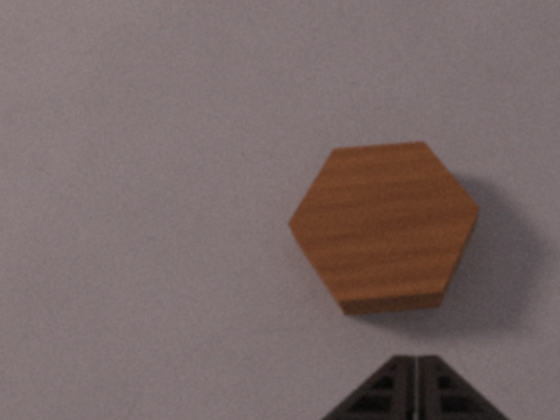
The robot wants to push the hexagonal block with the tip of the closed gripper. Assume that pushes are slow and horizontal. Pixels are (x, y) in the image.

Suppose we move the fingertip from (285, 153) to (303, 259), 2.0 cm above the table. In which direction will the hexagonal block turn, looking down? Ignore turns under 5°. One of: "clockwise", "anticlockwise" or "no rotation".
anticlockwise
